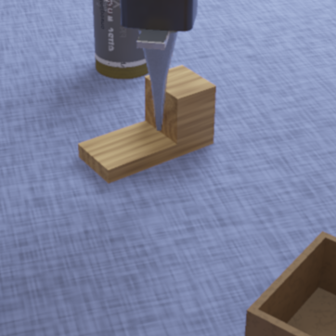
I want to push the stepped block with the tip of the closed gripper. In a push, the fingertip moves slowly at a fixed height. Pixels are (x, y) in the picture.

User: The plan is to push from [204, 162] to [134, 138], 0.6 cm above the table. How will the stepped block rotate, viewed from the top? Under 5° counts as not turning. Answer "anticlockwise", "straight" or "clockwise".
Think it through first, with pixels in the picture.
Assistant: In the picture, it goes mostly left.
The center of mass is at [164, 121]. Projected to the push's height, it's at [164, 137].
The push's line passes below the center of mass.
Pushing left, below the center of mass, turns it clockwise.
Answer: clockwise
